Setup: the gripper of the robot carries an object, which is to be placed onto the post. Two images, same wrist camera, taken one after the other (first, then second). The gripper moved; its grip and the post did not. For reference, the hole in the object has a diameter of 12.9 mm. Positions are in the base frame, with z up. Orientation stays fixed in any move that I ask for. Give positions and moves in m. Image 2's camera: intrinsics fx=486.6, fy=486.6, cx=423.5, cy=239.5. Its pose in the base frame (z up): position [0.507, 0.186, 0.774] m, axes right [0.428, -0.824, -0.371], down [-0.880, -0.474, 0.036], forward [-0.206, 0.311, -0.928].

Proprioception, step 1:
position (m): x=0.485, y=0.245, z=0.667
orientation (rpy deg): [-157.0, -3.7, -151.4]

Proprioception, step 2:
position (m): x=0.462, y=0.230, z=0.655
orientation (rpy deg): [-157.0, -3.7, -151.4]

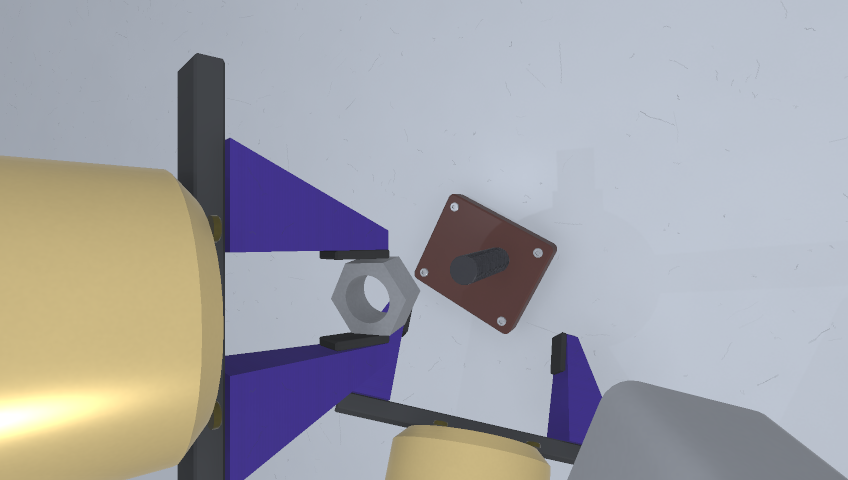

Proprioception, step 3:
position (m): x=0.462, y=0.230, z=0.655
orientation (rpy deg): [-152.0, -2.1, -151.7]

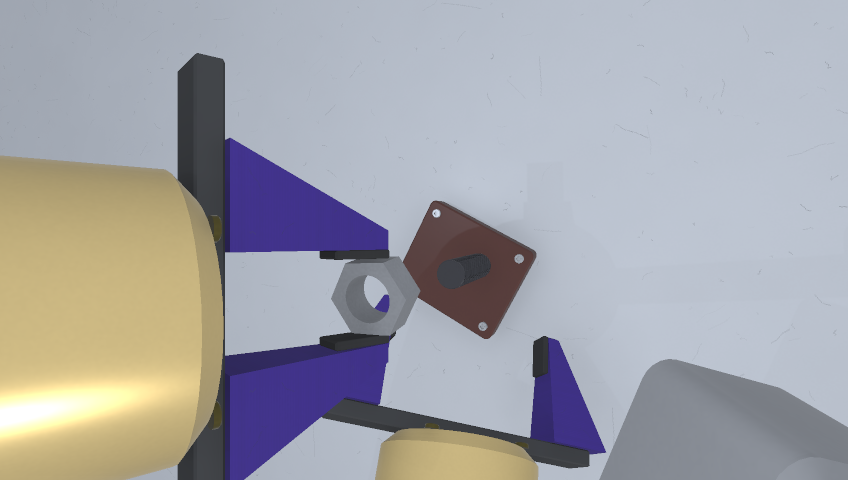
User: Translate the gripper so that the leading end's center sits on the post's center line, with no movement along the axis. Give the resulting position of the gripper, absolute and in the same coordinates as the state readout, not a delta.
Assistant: x=0.460, y=0.230, z=0.655
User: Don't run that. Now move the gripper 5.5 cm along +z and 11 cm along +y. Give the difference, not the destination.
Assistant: x=0.000, y=0.110, z=0.055
